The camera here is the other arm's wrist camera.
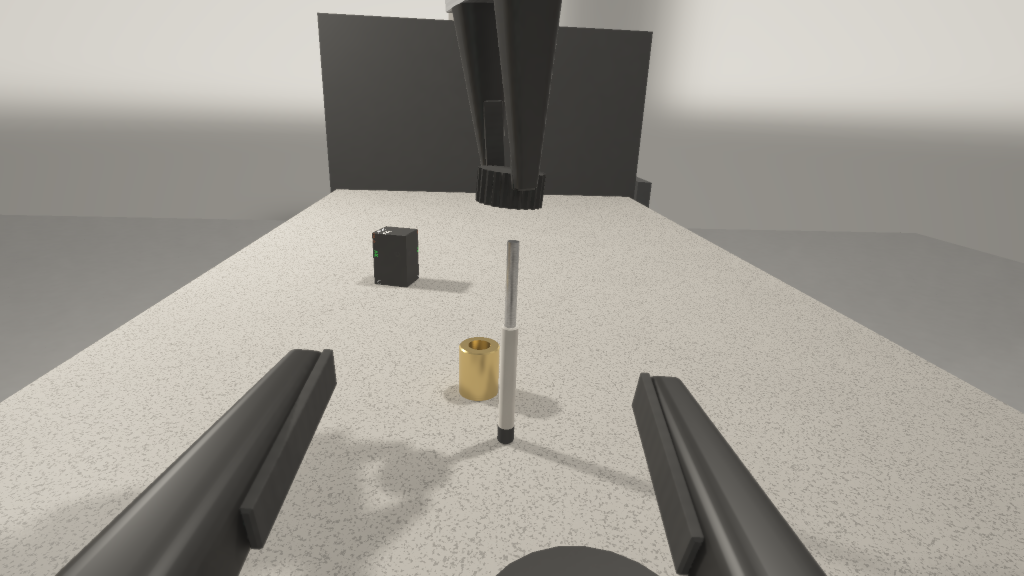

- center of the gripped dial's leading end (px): (508, 203)
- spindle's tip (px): (513, 241)
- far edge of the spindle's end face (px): (513, 239)
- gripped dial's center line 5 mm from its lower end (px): (509, 191)
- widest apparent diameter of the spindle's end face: 12 px
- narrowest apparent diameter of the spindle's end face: 3 px
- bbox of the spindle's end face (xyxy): [507, 239, 519, 242]
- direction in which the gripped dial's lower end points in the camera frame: [-0.11, 0.94, 0.32]
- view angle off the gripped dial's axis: 80.8 degrees
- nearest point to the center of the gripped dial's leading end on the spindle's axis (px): (515, 203)
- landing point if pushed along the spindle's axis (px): (507, 241)
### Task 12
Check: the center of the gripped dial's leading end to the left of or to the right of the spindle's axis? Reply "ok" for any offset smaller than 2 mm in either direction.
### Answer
left
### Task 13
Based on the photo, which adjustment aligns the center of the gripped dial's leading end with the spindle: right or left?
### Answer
right
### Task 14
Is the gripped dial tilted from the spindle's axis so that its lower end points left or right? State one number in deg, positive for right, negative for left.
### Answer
-4.0
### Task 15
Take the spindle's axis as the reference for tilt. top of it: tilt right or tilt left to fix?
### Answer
left
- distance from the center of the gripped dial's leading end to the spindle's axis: 0.28 cm
